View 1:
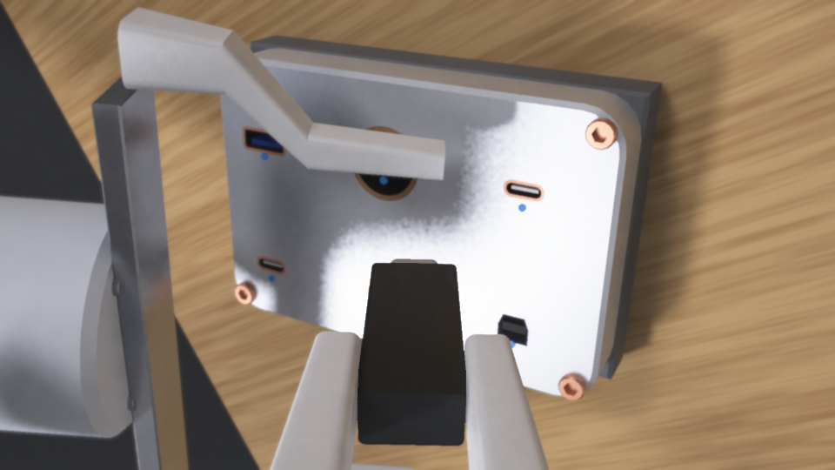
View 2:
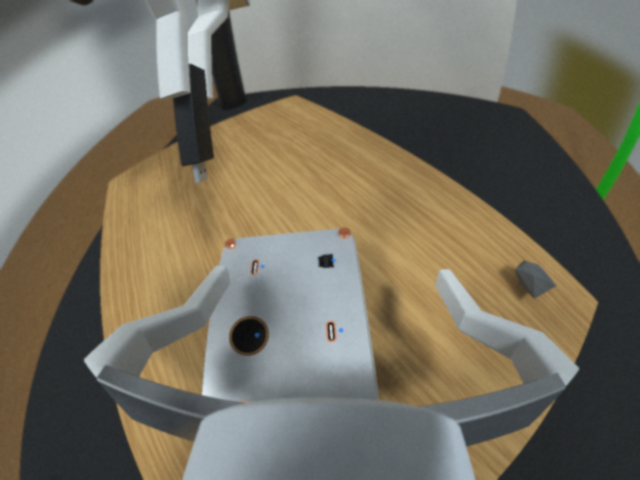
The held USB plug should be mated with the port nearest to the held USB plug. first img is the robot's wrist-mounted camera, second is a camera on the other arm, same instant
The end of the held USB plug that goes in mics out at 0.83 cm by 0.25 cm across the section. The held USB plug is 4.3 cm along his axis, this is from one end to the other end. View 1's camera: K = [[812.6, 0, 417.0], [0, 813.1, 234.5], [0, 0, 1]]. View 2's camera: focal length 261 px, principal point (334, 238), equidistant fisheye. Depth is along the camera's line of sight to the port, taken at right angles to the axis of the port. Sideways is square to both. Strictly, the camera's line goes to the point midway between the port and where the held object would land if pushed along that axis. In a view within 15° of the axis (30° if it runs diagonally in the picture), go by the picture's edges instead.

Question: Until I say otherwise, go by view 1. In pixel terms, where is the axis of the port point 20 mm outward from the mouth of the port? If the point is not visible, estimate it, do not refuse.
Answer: (490, 219)

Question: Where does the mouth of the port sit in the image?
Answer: (523, 190)

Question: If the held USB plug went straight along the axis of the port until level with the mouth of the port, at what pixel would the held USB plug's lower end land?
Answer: (528, 169)

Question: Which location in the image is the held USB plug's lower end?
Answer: (414, 264)

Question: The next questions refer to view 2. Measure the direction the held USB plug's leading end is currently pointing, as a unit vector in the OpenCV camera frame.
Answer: [0.07, 0.91, 0.40]

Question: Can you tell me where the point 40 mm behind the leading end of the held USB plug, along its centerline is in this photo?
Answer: (189, 76)

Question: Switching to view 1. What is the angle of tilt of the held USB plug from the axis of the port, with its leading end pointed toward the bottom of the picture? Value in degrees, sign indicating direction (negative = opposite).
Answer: -1

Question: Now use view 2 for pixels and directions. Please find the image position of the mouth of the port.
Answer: (254, 267)

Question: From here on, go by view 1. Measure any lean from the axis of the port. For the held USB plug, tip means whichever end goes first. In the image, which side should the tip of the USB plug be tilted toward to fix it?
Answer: Right

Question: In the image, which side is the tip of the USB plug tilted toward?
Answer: Left

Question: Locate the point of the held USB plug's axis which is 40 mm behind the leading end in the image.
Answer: (411, 405)

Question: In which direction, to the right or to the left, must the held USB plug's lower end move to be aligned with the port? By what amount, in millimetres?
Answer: left, 0.9 mm

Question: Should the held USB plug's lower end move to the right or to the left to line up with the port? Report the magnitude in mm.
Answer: left, 0.9 mm

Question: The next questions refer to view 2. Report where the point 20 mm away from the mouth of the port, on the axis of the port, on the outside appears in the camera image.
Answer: (242, 243)

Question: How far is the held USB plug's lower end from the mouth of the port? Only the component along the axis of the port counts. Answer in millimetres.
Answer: 57.0 mm

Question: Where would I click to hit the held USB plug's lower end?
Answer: (201, 180)

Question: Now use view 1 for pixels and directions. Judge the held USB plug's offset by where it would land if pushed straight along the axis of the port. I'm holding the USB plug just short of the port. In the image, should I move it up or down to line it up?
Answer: down

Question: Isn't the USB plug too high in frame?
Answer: Yes

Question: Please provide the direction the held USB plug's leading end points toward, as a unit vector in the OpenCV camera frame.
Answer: [0.00, -0.41, 0.91]

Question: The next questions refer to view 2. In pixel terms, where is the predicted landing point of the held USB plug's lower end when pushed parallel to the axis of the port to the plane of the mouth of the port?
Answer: (245, 266)

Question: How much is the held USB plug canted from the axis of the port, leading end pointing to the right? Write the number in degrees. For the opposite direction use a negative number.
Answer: -14

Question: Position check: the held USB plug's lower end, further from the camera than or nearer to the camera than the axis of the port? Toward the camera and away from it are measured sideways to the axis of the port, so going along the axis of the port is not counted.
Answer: further

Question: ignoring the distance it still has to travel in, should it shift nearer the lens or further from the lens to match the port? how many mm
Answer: nearer the lens, 3.3 mm
